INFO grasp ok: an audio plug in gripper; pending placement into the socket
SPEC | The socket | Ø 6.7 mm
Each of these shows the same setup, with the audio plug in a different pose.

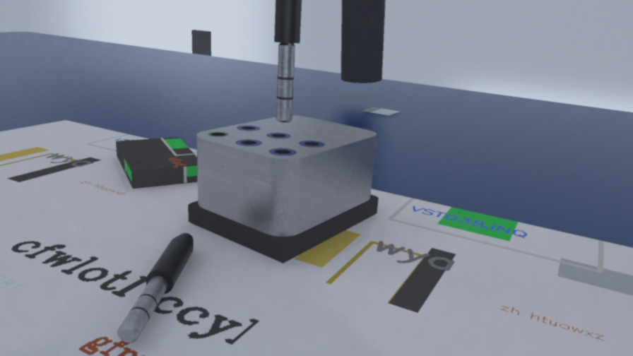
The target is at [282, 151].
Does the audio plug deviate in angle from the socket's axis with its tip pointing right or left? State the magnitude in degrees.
0°
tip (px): [284, 121]
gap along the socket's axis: 12 mm

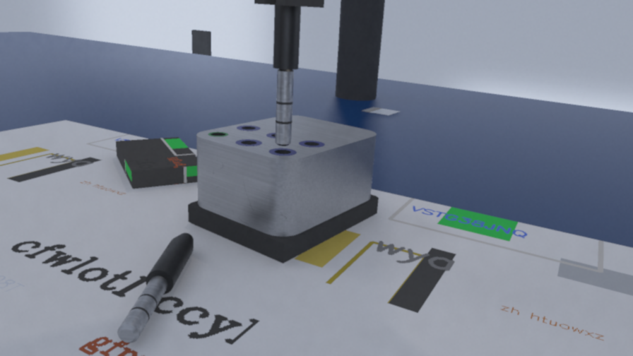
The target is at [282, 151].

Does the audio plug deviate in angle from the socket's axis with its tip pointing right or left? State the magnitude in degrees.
0°
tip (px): [283, 144]
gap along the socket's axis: 3 mm

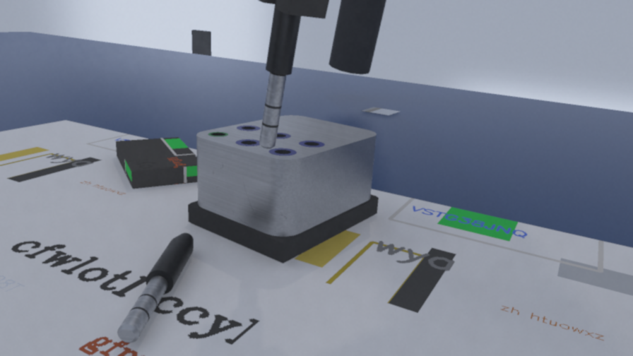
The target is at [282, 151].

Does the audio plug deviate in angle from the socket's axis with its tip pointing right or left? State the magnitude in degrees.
7° left
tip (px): [266, 146]
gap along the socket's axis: 3 mm

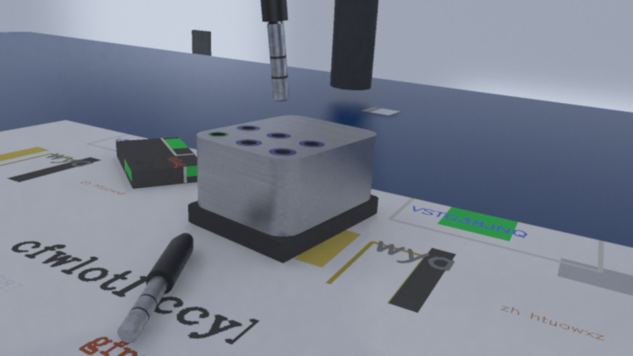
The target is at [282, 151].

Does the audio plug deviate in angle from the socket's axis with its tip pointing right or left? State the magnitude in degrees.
6° right
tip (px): [281, 100]
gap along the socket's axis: 20 mm

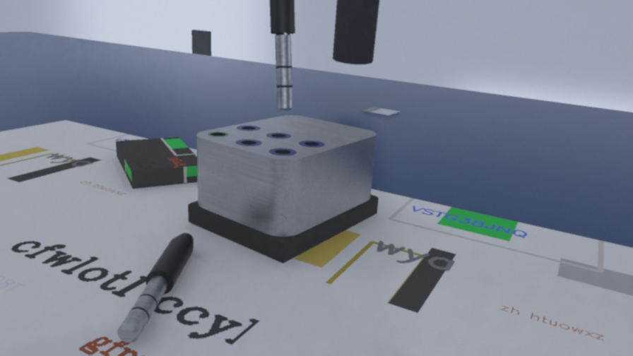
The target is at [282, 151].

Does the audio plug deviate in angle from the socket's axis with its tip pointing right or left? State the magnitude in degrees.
4° right
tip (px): [285, 110]
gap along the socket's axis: 15 mm

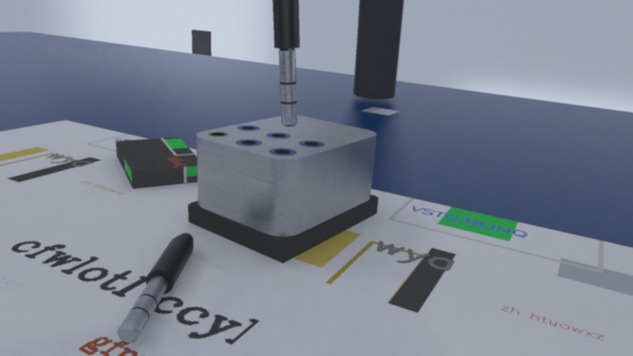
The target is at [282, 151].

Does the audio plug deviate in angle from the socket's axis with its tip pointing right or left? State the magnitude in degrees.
4° right
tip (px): [289, 125]
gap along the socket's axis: 11 mm

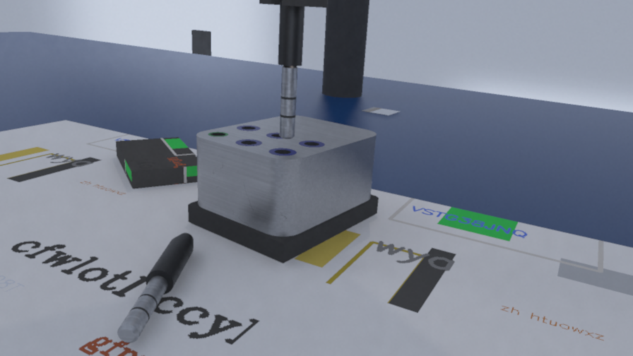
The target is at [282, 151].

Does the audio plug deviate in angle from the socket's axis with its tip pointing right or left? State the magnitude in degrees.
0°
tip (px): [286, 137]
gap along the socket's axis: 3 mm

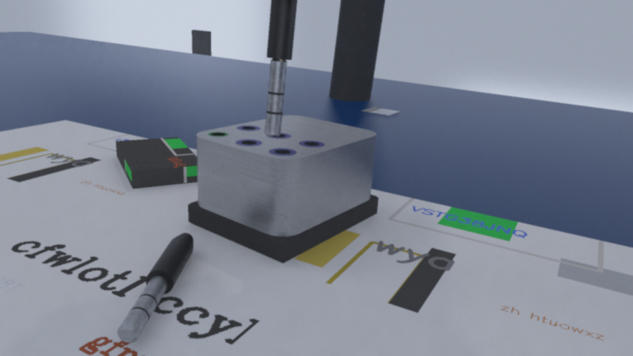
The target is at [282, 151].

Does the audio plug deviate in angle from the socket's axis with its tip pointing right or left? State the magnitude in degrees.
3° left
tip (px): [272, 135]
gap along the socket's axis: 6 mm
